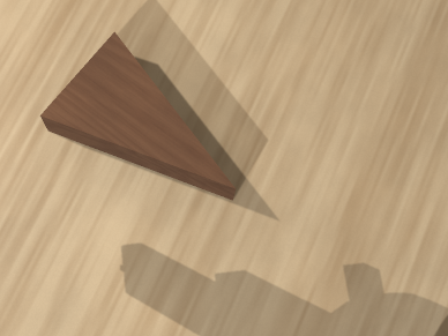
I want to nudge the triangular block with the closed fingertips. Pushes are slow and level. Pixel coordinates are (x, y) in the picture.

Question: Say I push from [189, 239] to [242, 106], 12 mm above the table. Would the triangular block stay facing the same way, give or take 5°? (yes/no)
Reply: no

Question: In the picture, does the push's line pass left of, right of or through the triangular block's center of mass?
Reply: Right of it

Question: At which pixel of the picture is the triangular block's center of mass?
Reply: [130, 118]

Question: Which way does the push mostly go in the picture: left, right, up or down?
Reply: up
